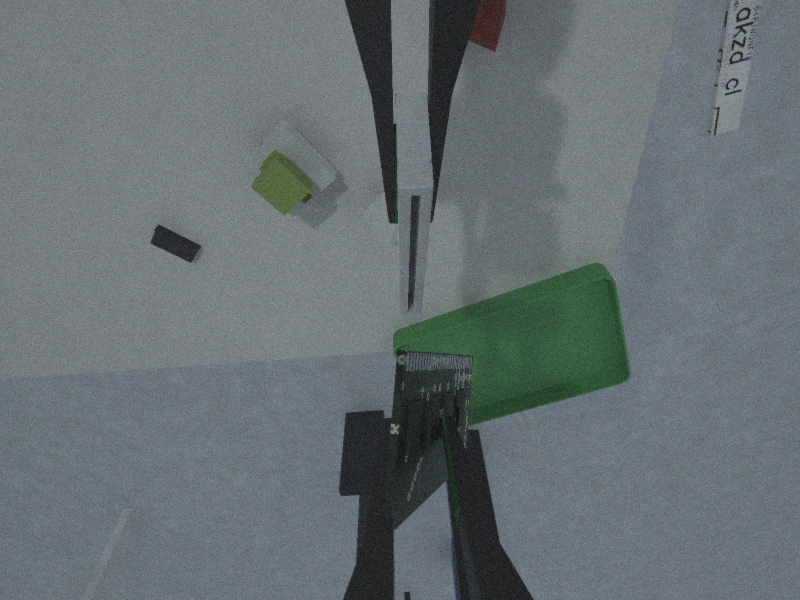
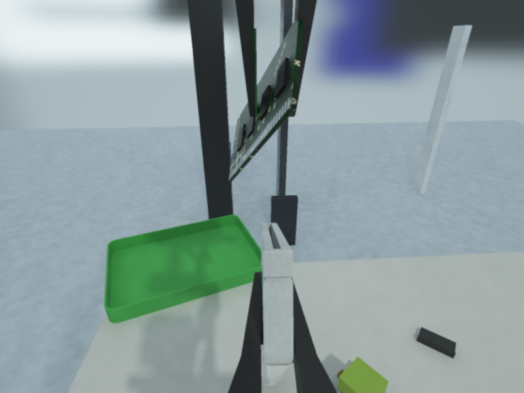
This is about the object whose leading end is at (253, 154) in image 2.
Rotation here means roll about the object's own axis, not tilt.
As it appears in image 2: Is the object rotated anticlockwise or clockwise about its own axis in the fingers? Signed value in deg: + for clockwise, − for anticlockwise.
21

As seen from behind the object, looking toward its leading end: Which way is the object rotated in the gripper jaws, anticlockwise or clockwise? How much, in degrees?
21° anticlockwise

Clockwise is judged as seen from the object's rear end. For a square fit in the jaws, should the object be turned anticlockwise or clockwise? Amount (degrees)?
21° clockwise
